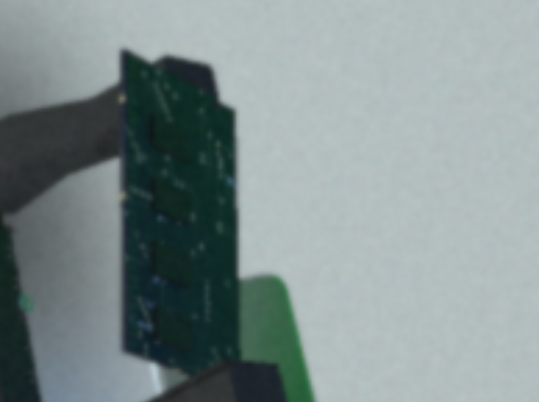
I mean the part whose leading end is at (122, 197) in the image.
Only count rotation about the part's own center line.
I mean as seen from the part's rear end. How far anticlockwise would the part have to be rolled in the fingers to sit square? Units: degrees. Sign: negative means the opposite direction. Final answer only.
-12.0
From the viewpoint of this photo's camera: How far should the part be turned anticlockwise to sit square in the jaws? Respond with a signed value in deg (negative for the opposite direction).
12.0
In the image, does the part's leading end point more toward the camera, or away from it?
toward
